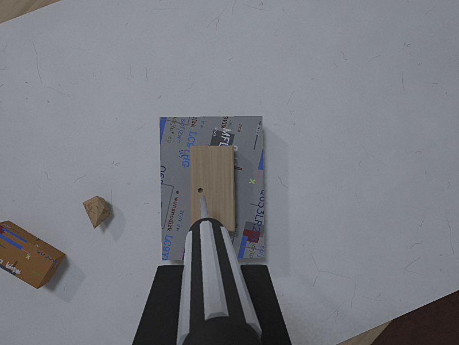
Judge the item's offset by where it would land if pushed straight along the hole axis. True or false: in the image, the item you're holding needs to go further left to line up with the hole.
True

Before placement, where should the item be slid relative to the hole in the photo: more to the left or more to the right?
It should be slid more to the left.

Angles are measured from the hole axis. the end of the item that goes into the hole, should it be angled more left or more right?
right

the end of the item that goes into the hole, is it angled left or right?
left

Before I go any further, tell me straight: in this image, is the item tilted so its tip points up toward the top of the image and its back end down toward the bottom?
Yes

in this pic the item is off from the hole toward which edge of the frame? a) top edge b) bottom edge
b

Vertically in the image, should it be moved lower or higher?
Higher

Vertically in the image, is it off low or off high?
Low
